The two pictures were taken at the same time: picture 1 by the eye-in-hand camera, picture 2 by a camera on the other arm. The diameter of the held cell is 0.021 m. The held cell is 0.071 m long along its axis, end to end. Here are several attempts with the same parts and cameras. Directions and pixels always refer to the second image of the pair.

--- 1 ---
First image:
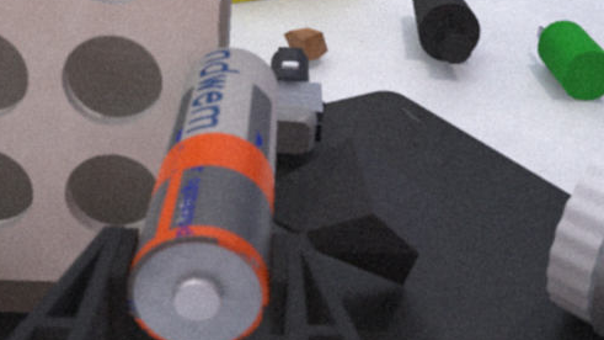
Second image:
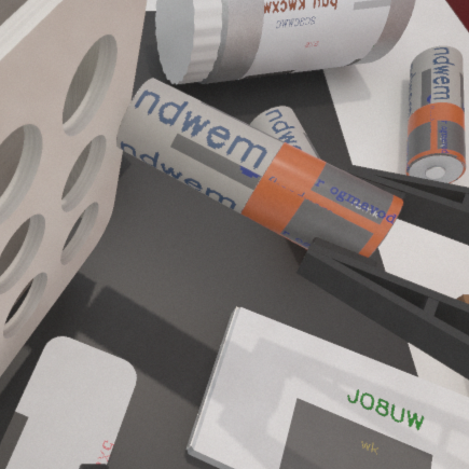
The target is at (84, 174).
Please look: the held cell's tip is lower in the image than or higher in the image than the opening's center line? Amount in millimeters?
20 mm higher
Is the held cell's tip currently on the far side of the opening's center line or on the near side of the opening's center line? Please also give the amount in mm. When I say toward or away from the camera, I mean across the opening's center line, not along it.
17 mm to the far side
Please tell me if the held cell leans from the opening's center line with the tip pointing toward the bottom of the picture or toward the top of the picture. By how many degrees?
1.9° up

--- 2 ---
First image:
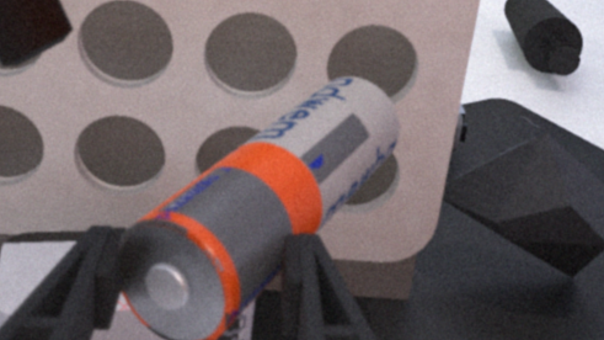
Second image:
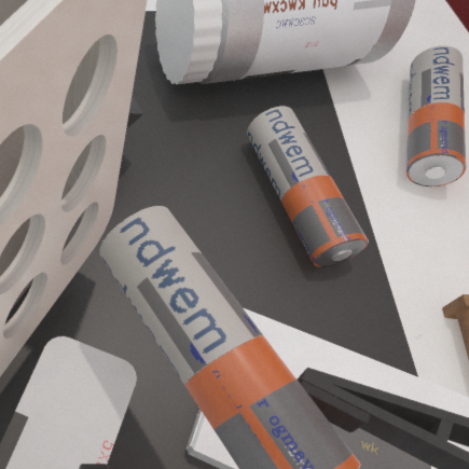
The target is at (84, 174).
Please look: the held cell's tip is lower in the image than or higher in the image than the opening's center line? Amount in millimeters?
7 mm lower
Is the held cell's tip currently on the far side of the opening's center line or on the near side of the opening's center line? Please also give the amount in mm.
2 mm to the far side
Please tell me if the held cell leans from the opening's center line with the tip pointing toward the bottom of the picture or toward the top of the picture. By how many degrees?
23.8° up

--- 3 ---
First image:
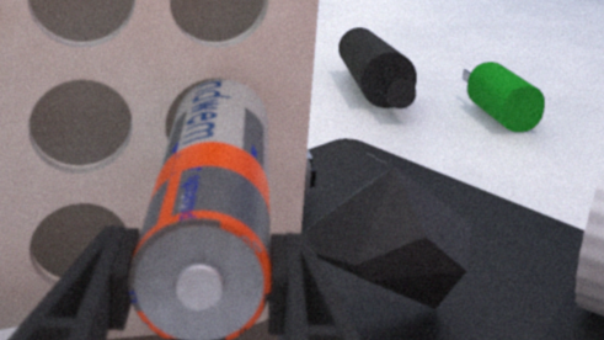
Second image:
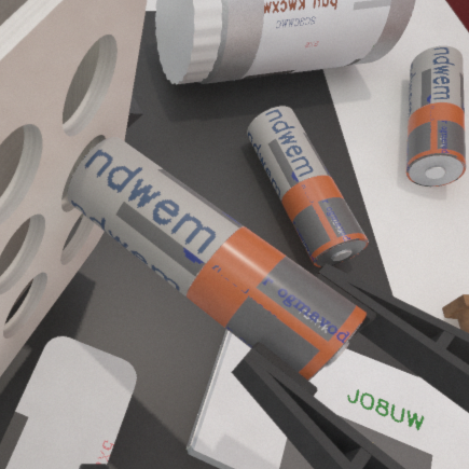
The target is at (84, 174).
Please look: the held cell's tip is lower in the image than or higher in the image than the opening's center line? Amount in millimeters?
2 mm higher
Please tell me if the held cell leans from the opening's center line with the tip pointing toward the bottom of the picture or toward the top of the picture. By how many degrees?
8.9° up

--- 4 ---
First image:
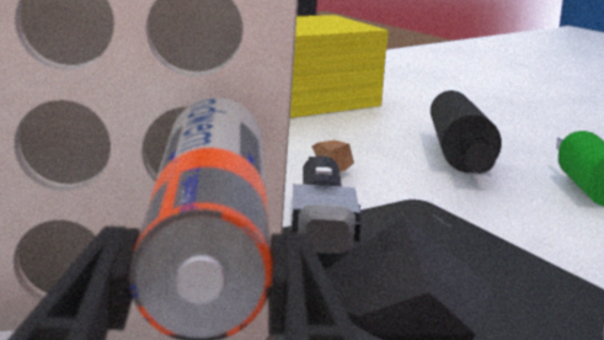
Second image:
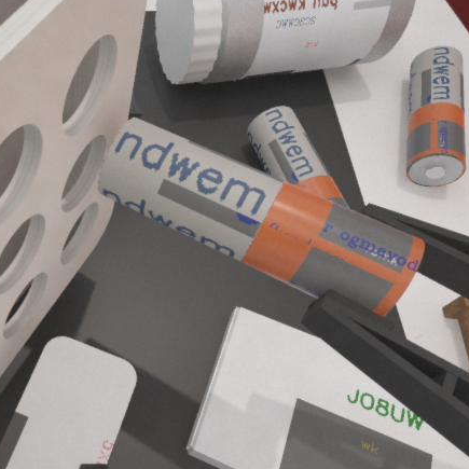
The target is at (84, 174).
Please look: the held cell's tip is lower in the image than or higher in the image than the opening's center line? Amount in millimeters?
8 mm higher
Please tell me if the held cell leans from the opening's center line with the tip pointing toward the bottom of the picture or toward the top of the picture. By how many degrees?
1.8° down

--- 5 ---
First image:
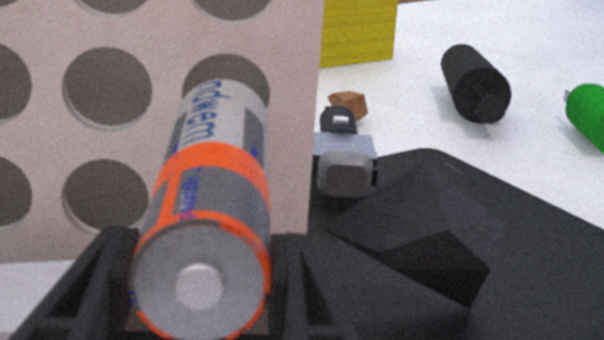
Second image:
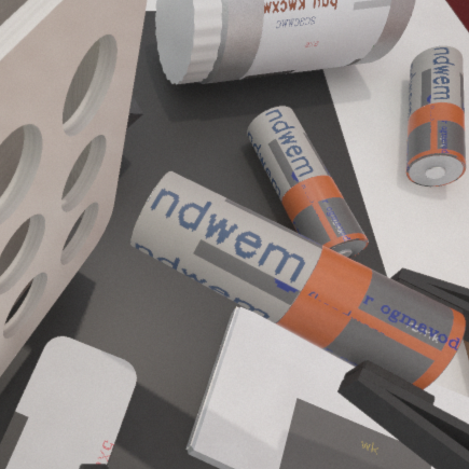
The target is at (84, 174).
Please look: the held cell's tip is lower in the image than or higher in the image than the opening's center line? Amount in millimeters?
0 mm
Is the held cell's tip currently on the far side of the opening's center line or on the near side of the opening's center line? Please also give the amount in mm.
0 mm
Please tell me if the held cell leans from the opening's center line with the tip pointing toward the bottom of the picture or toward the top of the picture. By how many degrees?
0.0°
